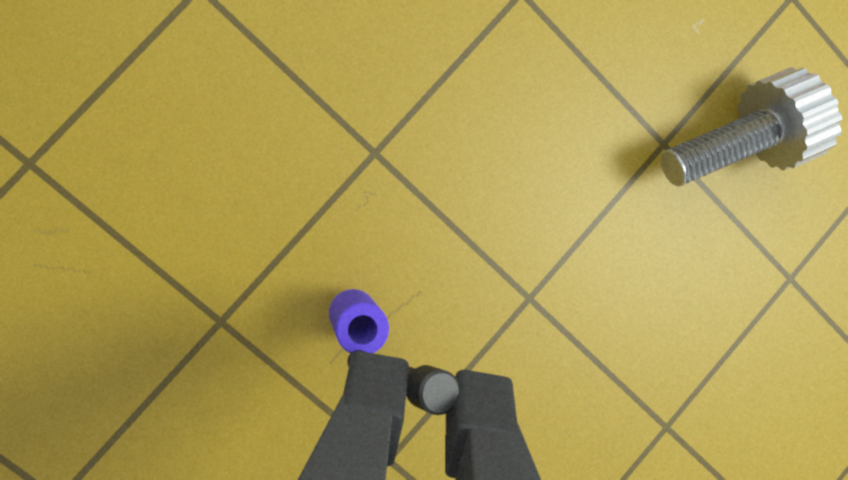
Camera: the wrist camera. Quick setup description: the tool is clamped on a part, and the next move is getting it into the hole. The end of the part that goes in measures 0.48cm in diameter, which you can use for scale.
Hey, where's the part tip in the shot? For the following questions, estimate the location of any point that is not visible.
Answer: (357,361)

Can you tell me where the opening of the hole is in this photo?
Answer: (362,329)

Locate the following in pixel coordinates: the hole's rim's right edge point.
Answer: (377,329)

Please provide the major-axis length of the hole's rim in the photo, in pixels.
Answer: 30 px

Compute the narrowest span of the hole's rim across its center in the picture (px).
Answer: 29 px

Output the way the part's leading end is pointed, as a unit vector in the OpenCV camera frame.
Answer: [-0.41, 0.03, 0.91]

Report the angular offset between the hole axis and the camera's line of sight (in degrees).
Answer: 13°

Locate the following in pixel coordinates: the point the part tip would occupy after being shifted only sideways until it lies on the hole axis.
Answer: (363,331)

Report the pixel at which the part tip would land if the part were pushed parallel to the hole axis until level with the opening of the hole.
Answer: (357,359)

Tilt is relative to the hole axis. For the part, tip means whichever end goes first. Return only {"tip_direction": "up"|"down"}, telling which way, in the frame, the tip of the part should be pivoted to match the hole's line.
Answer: {"tip_direction": "up"}

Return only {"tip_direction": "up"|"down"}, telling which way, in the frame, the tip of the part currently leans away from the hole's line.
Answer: {"tip_direction": "down"}

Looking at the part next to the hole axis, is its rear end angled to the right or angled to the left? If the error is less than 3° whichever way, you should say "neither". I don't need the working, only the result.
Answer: Right

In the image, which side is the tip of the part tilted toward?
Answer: Left

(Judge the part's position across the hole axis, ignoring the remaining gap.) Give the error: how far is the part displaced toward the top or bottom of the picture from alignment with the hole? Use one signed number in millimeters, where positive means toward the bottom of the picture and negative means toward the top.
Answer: +6.4 mm

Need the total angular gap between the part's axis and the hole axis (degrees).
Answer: 14°
